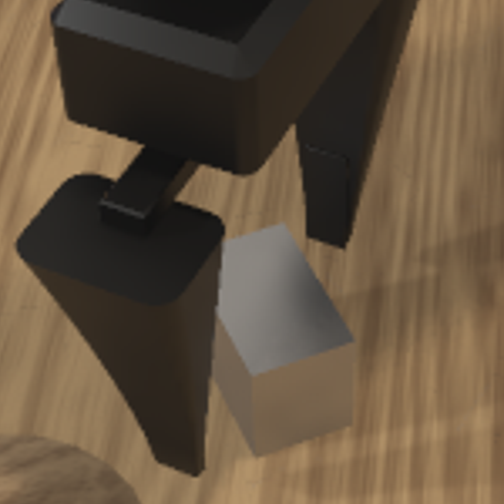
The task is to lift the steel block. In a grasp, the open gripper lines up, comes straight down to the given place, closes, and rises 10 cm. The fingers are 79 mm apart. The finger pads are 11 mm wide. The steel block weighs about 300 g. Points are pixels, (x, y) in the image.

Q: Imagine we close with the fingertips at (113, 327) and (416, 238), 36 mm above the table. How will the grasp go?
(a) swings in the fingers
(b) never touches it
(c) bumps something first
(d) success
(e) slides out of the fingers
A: b
